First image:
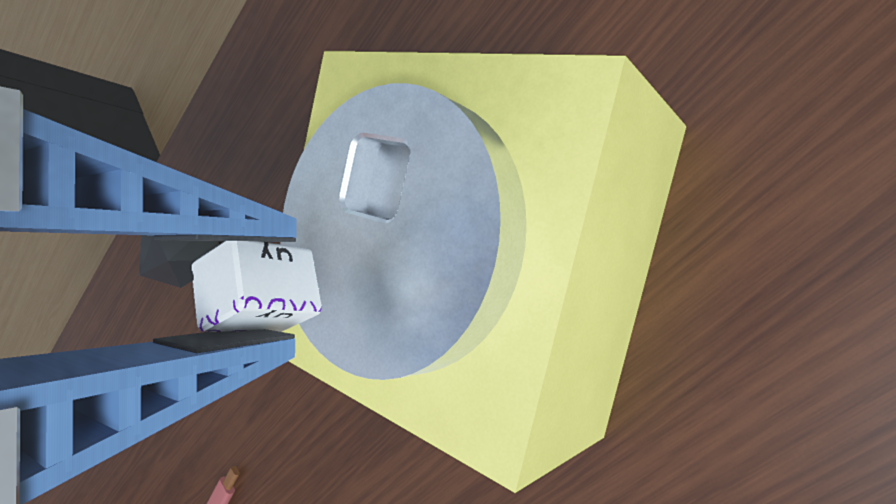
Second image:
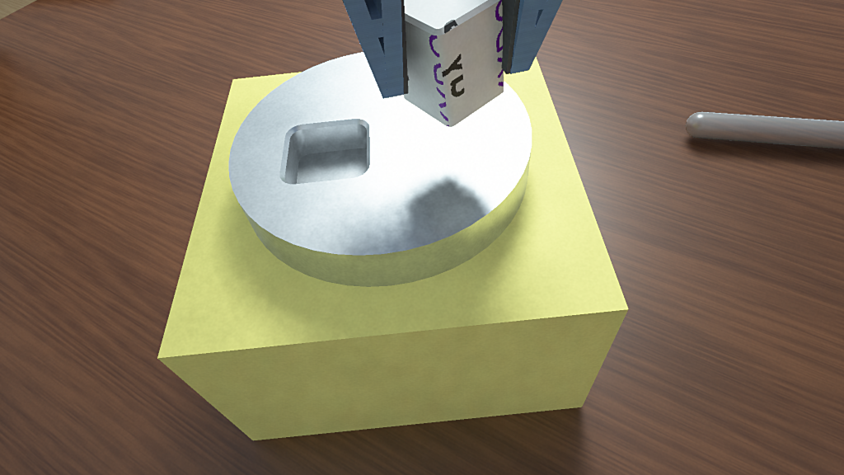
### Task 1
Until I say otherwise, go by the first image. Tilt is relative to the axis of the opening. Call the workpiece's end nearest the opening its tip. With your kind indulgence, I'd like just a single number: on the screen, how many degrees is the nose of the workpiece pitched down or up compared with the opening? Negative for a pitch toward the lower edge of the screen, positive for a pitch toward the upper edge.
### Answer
-4°
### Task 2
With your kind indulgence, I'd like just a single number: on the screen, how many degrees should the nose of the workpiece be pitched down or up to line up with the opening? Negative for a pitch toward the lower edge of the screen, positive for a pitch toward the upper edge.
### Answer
+4°
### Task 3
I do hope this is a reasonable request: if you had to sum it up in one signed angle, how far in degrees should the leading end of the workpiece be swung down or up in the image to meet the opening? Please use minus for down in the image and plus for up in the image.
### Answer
+4°
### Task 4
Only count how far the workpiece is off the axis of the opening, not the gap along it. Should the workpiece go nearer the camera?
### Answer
Yes
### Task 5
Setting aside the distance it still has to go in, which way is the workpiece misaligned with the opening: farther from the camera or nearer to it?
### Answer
Farther
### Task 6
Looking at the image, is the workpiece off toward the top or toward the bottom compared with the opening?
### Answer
It's off toward the bottom of the image.
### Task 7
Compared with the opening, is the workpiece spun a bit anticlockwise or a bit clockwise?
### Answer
anticlockwise
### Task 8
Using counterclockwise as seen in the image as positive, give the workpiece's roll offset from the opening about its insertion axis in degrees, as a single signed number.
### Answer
36
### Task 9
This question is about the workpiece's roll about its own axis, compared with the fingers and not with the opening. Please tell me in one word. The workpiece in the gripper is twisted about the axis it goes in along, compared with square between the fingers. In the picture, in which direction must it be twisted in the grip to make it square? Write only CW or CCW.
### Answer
CW
